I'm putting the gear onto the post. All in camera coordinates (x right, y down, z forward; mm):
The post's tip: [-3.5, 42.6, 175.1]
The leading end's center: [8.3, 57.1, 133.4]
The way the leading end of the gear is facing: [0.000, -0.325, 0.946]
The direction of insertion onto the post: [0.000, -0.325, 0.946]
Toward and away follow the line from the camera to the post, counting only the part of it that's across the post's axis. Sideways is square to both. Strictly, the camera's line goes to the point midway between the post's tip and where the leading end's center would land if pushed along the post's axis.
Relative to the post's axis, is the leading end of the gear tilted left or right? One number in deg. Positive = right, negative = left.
0.0
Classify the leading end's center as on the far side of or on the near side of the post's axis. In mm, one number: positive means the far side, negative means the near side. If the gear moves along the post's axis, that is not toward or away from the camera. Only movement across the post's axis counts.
0
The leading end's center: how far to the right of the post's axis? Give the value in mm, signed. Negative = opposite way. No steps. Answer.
12
